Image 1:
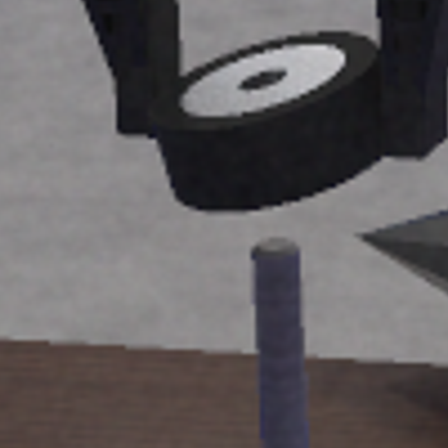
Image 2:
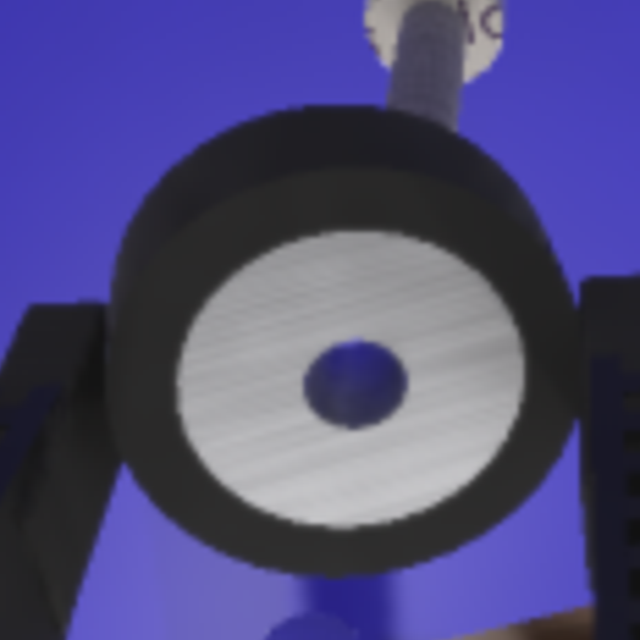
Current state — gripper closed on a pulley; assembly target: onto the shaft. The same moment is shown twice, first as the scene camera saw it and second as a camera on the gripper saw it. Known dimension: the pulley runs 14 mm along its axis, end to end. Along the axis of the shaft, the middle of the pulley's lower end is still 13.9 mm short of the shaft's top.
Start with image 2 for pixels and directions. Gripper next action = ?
Tilt the pulley's back end 9.5 degrees to the left and 9.6 degrees away from the viewer, pivoting on its leading end. Shift the pulley 4.3 mm to the right and 1.4 mm away from the viewer. Then push it straight on.
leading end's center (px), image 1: (287, 163)
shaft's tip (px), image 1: (275, 243)
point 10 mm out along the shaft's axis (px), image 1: (272, 181)
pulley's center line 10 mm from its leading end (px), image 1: (269, 102)
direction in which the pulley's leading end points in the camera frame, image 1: [0.28, 0.94, 0.22]
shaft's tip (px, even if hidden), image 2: (404, 236)
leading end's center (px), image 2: (341, 304)
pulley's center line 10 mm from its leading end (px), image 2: (351, 362)
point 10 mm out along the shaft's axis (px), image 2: (395, 299)
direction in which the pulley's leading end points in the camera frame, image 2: [-0.29, -0.48, 0.83]
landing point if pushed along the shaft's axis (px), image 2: (357, 214)
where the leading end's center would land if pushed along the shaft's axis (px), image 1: (292, 251)
